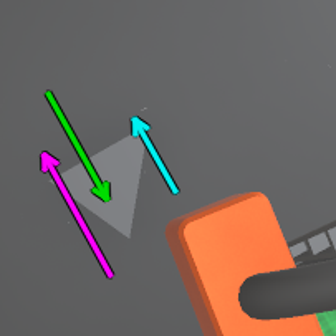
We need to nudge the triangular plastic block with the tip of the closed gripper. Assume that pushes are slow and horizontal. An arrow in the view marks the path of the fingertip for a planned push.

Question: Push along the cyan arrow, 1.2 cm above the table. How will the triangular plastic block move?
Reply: It slides, and turns counterclockwise by about 15° (seen from above).
